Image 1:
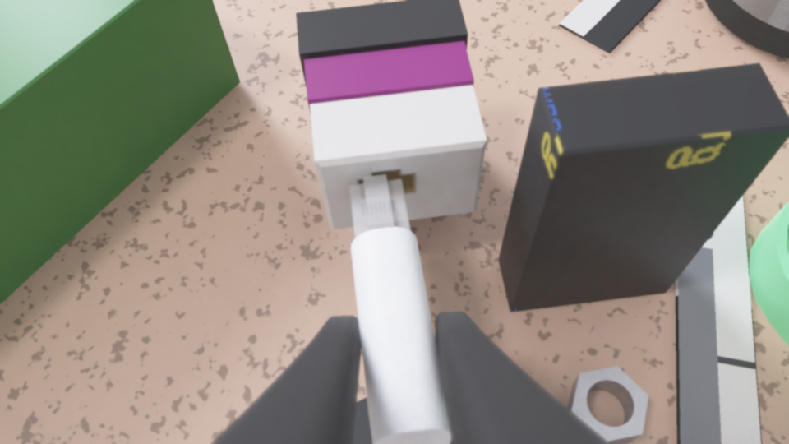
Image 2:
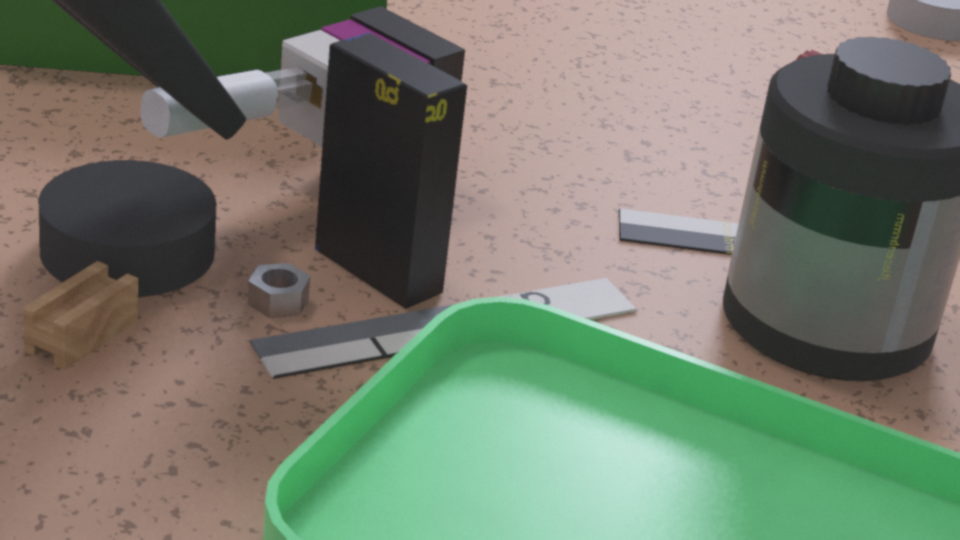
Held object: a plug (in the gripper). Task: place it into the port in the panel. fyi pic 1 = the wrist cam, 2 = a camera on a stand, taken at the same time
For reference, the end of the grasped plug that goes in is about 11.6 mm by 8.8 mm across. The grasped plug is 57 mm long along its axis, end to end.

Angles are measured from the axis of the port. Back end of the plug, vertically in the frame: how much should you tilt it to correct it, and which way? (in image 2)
5°, down
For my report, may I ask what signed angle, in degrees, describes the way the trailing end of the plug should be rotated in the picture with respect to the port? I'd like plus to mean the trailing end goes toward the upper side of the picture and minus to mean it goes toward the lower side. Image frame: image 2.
-5°
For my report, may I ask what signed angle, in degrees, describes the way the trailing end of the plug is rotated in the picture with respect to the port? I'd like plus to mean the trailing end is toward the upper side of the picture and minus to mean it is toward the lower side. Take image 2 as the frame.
+5°
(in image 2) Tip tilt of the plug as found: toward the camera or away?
As found, the tip is tilted 3° away from the camera.
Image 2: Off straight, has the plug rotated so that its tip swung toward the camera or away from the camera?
Away from the camera
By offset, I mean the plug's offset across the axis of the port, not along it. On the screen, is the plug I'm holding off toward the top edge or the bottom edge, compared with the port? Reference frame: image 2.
top
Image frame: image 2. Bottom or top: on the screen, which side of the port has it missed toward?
top
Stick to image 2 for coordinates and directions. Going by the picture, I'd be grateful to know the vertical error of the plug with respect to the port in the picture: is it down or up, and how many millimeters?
Up, 3 mm
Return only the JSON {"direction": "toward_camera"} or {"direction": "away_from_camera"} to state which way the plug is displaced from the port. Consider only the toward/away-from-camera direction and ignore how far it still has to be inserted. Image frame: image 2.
{"direction": "away_from_camera"}
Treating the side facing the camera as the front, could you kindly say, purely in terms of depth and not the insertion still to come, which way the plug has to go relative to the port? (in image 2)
Toward the front
